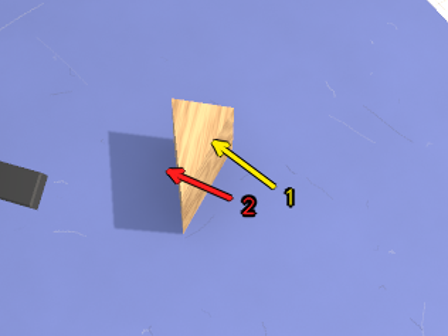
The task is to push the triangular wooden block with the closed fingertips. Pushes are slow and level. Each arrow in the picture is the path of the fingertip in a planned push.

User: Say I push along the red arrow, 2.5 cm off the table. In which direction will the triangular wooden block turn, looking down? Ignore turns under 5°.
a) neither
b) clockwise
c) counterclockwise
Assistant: b
